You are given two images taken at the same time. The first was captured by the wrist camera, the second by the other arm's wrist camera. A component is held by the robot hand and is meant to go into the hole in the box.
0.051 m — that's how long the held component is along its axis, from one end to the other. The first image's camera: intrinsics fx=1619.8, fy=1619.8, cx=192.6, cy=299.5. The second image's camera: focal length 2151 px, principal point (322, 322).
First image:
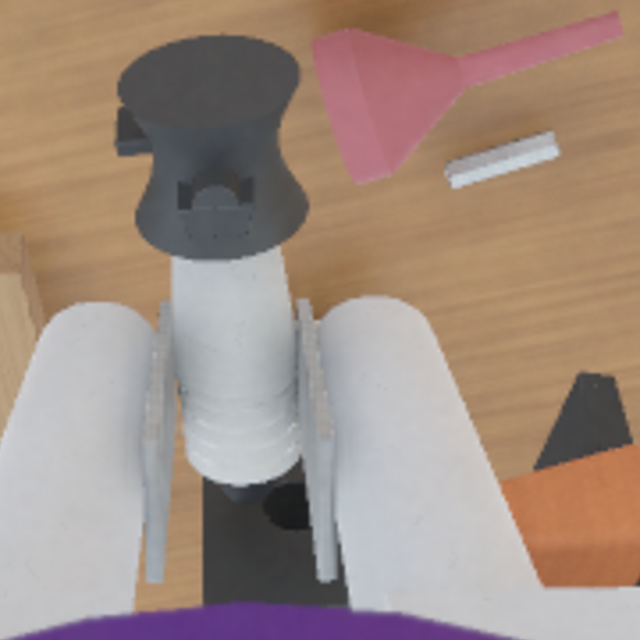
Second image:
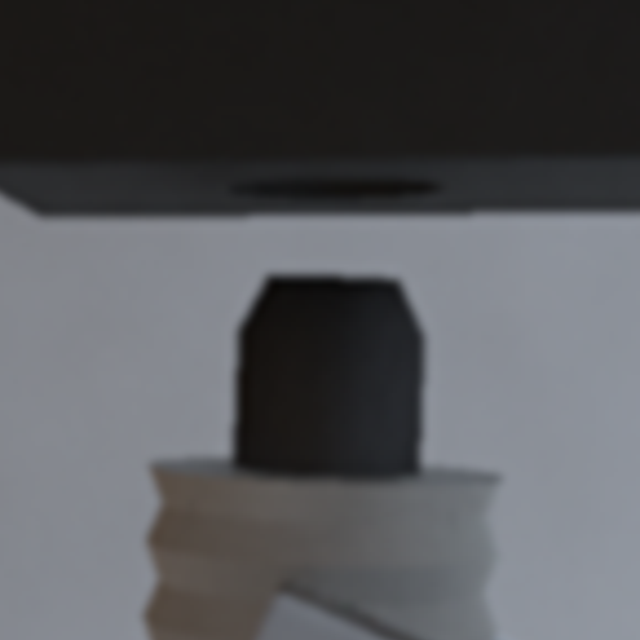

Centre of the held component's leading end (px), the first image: (249, 489)
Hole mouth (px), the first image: (295, 505)
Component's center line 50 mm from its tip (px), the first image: (209, 91)
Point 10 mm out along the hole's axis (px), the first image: (294, 440)
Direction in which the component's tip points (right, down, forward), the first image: [0.09, 0.79, 0.61]
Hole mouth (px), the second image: (334, 189)
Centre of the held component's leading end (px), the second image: (333, 275)
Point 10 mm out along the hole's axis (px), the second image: (337, 491)
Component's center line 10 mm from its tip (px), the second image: (322, 557)
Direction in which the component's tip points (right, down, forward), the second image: [0.04, -1.00, 0.00]
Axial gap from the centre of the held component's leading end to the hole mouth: 2.6 mm
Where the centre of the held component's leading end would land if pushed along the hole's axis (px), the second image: (333, 203)
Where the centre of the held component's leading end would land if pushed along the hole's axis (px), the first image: (250, 505)
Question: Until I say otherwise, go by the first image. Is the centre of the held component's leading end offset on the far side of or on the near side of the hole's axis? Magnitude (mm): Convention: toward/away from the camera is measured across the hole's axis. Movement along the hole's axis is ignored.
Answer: Far side, 0.1 mm
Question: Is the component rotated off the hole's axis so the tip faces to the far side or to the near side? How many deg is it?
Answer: Near side, 3°
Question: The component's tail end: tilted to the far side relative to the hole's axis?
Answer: Yes
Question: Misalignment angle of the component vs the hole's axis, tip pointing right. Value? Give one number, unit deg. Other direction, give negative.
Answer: 2
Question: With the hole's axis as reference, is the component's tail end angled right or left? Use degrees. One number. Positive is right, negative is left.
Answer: -2
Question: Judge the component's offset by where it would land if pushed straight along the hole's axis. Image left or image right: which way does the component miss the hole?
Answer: Image left
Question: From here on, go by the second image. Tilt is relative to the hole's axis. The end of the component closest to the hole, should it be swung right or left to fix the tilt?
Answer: It should be swung left.
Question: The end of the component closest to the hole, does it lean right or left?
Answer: It leans right.
